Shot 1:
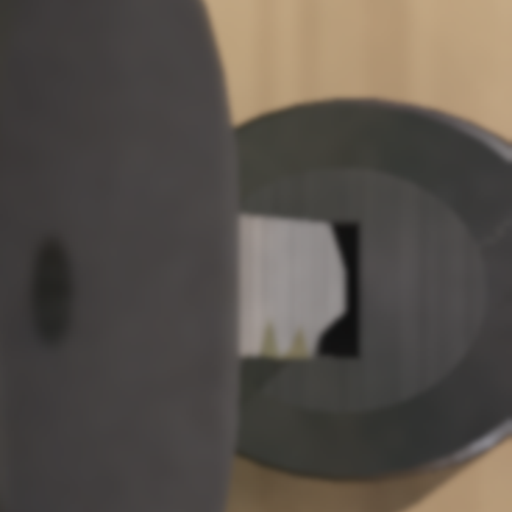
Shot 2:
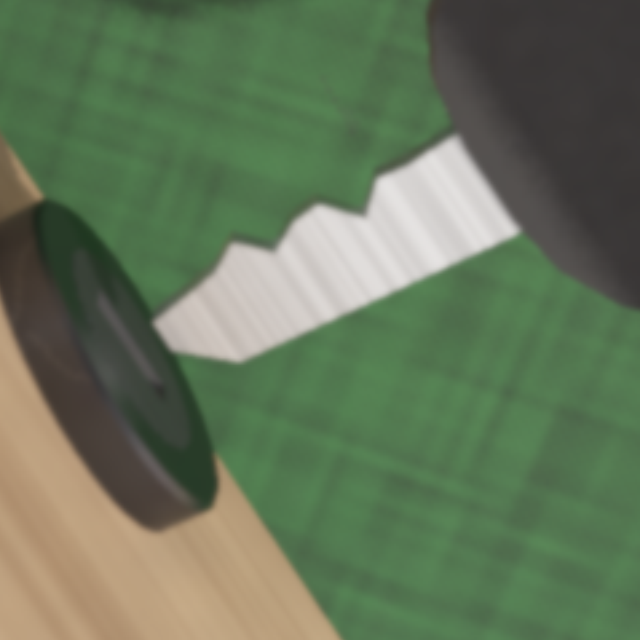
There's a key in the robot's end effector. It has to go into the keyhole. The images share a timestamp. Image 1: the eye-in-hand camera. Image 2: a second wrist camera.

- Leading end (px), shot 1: (322, 291)
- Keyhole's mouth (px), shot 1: (334, 290)
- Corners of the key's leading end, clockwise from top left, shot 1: (301, 271), (343, 271), (344, 310), (301, 310)
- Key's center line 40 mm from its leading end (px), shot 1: (32, 292)
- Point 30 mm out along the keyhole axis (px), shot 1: (143, 289)
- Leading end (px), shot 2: (162, 329)
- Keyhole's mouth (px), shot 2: (130, 345)
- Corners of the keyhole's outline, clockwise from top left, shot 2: (98, 289), (163, 385), (163, 404), (97, 305)
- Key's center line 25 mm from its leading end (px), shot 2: (572, 133)
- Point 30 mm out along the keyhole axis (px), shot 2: (624, 110)
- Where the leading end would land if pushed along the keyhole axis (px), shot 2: (130, 345)
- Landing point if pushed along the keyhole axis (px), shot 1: (333, 291)
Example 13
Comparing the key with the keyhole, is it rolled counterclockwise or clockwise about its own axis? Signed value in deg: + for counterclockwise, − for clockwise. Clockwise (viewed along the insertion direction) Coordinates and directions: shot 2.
0
